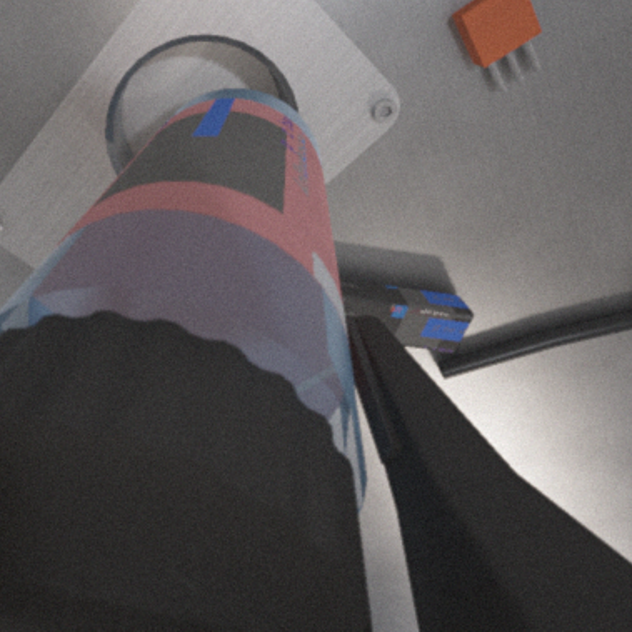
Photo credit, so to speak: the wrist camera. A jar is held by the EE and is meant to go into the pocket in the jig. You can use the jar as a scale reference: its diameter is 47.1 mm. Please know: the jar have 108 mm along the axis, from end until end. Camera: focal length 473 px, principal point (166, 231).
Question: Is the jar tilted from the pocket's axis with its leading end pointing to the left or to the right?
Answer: right

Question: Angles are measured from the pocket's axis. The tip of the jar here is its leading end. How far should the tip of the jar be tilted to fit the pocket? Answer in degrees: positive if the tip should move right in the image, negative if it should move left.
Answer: -11°

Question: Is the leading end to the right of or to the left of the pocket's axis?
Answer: right

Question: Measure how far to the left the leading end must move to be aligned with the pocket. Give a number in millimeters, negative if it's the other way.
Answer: 7.7

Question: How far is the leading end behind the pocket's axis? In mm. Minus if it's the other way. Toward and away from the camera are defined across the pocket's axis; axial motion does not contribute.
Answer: 9.9

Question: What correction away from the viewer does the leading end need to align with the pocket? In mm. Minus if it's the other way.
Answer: -9.9

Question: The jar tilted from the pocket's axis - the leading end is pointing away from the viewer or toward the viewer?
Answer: away
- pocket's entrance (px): (201, 138)
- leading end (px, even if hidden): (234, 171)
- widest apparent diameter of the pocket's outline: 181 px
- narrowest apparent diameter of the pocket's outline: 174 px
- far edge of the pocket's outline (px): (215, 217)
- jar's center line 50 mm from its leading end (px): (206, 261)
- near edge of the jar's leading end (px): (224, 95)
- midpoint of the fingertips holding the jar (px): (172, 327)
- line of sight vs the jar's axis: 21°
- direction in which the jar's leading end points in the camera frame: [0.23, -0.46, 0.86]
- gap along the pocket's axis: 4.2 mm
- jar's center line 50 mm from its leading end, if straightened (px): (255, 266)
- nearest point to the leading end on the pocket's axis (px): (201, 143)
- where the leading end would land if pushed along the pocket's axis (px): (233, 166)
